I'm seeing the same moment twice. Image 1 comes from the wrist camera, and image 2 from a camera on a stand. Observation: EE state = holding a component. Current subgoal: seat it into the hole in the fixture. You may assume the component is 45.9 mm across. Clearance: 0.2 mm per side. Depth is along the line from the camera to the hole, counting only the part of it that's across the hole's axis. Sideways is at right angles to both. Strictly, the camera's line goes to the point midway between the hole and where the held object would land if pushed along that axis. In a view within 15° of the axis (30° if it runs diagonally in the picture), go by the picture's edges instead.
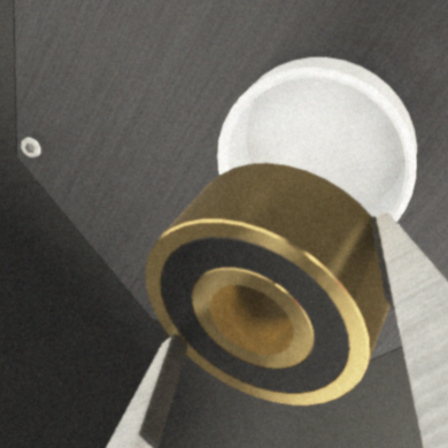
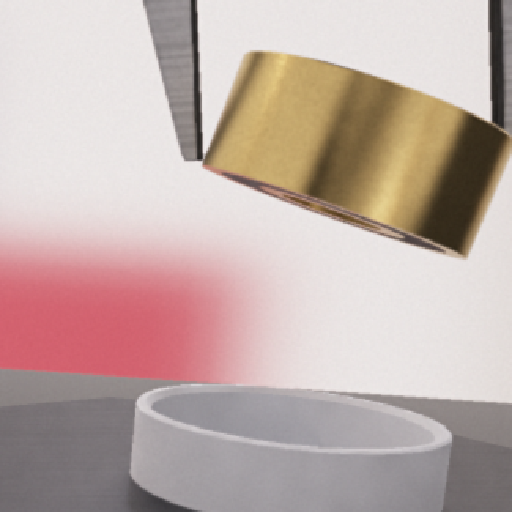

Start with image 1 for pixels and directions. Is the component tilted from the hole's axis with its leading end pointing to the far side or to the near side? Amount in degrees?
14 degrees to the near side

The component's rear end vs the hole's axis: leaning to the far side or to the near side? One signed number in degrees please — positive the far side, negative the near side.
14

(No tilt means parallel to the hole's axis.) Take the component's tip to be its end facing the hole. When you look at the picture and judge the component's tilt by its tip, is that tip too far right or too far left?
The tip is too far right.

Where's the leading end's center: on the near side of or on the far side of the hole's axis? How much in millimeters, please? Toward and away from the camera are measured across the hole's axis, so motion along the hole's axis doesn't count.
6.5 mm to the far side

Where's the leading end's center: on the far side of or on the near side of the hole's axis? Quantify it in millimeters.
6.5 mm to the far side
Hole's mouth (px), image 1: (314, 167)
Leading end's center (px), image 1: (290, 256)
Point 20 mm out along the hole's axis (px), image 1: (299, 199)
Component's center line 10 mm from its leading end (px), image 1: (271, 287)
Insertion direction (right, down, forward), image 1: [0.17, -0.39, 0.91]
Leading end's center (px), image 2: (331, 212)
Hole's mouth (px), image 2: (290, 413)
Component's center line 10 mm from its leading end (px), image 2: (354, 154)
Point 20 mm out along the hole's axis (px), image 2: (303, 294)
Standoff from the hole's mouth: 33.5 mm
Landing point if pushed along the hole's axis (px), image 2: (308, 408)
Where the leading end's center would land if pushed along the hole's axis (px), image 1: (315, 193)
